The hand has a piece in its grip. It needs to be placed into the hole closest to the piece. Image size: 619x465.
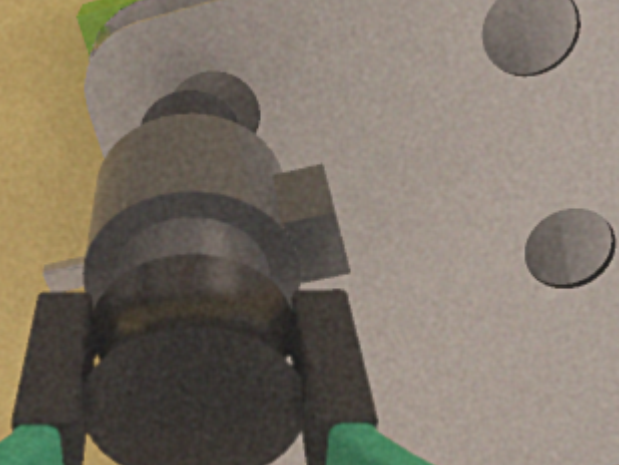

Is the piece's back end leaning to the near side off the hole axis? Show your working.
If it were straight, the piece would be seen about 21° from end-on
It's seen about 33° from end-on
Its back end leans 33 - 21 = 12° to the far side, so its tip points to the near side
So: No
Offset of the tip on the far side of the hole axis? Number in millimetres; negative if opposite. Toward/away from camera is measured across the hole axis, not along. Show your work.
Tip at [189, 130], hole at [212, 116]
Gap along the axis ≈ 11.7 mm
Pushed straight in, it lands at [188, 108]
Its miss has a component of 9.0 px to the near side
Scale that way ≈ 4.73 px/mm
Offset = 9.0 / 4.73 = 1.9 mm
So: -1.9
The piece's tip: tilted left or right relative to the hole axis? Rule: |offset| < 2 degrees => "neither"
neither
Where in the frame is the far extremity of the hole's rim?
[216, 159]
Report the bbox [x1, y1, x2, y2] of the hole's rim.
[165, 71, 259, 159]
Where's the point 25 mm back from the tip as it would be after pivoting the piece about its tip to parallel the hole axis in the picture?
[191, 189]
